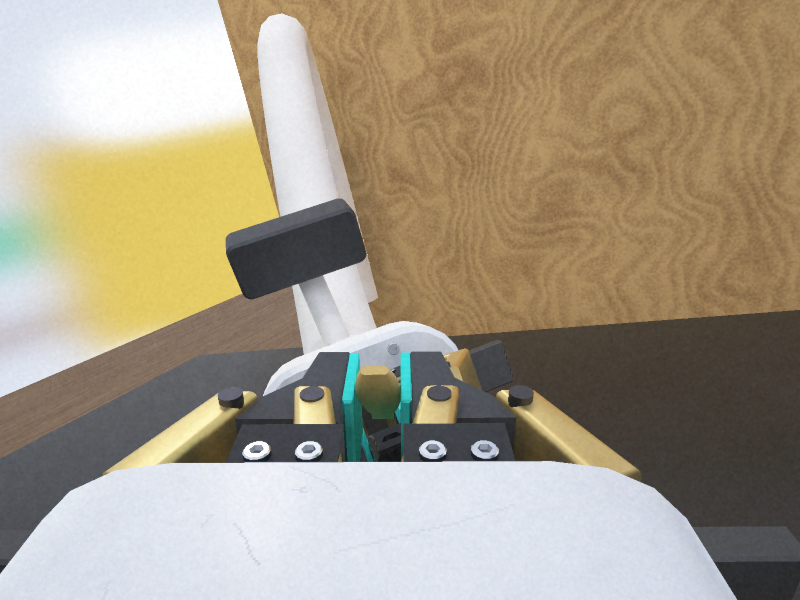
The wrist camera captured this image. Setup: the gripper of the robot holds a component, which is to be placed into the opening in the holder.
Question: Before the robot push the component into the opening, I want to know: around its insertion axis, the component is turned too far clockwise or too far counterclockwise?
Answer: Too far clockwise
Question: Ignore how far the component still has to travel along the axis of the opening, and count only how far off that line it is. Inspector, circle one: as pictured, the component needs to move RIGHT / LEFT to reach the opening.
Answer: Right
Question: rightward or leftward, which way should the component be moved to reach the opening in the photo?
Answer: rightward
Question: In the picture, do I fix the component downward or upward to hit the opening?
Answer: Fix it upward in the picture.
